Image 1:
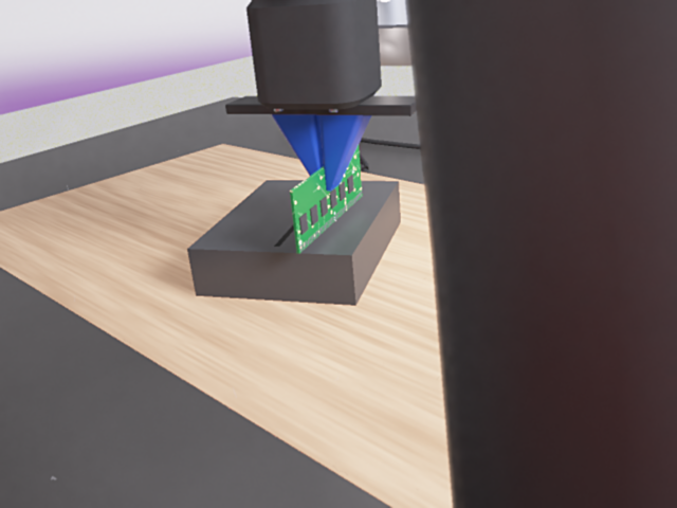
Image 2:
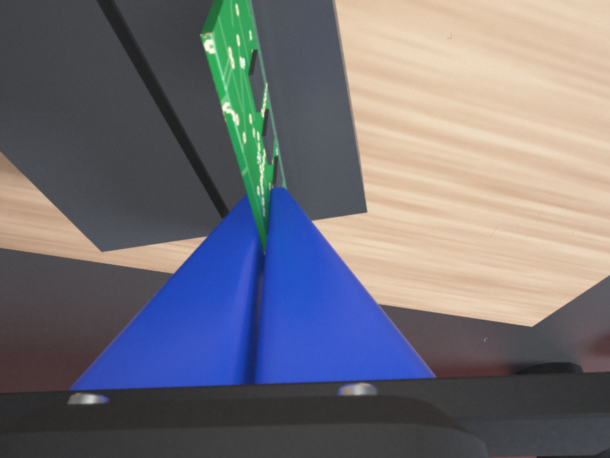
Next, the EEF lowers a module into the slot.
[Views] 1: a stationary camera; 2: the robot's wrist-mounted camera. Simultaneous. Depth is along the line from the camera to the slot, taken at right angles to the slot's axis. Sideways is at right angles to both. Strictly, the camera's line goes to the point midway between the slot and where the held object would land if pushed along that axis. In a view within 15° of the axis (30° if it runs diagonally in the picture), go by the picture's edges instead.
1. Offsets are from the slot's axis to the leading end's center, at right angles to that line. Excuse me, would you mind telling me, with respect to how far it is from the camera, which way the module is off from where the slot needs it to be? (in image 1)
Too near the camera
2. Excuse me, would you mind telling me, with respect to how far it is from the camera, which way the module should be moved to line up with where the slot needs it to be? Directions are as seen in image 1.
Farther from the camera
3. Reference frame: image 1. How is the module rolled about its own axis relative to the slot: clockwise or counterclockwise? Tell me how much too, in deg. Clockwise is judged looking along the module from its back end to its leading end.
Clockwise, 7°
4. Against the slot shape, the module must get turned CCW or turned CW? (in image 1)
CCW
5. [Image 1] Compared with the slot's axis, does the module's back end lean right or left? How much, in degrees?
0°
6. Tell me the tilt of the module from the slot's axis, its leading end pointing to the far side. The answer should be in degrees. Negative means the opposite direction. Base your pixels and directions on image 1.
0
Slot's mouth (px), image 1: [302, 216]
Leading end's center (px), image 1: [332, 222]
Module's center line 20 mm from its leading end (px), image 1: [329, 191]
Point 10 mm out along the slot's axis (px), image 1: [301, 202]
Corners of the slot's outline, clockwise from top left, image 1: [322, 191], [327, 192], [279, 246], [273, 246]
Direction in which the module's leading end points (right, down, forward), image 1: [0.08, 0.91, 0.40]
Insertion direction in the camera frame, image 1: [0.08, 0.91, 0.40]
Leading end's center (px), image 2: [276, 148]
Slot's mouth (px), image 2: [158, 96]
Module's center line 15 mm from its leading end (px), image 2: [273, 185]
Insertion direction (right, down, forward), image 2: [0.00, -0.76, 0.65]
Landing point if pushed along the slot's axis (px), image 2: [277, 138]
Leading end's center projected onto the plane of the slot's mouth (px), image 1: [333, 229]
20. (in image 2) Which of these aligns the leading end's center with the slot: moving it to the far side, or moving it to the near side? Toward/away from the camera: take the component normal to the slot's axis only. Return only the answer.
Near side
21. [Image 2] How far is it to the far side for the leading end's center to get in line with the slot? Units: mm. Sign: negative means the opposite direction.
-2.3
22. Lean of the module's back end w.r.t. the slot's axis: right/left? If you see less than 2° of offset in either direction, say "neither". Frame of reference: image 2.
neither
